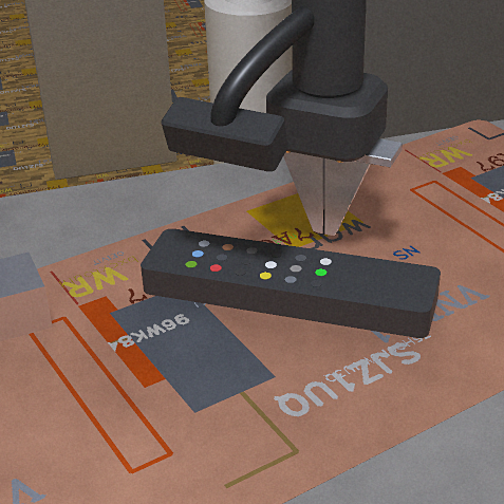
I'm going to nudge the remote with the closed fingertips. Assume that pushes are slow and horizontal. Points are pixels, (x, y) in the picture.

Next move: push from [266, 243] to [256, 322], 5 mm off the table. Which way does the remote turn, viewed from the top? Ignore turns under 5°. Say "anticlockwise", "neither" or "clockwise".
anticlockwise
